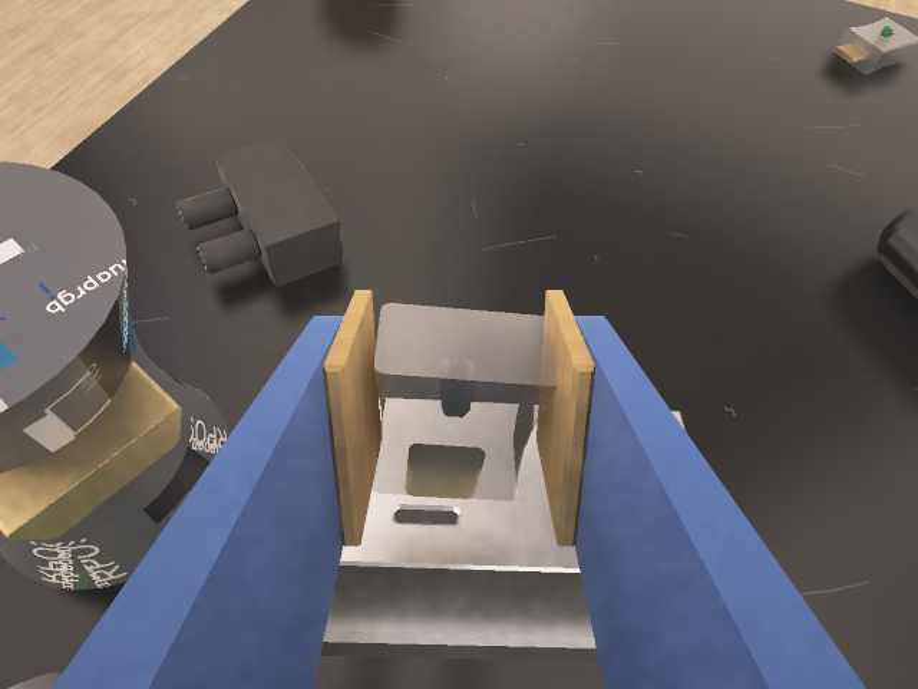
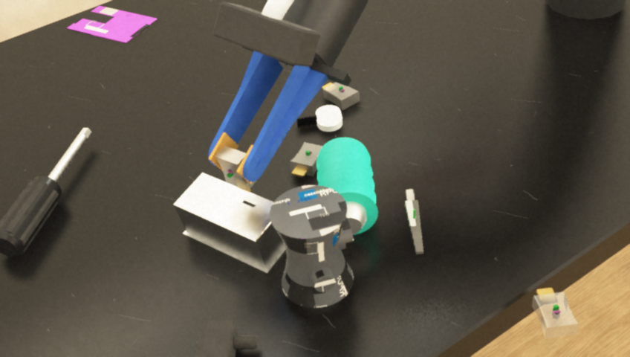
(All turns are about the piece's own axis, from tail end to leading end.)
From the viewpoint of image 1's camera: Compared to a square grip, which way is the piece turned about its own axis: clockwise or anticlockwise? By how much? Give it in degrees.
0 degrees
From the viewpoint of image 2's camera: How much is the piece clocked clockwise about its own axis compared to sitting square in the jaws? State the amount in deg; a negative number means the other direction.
0
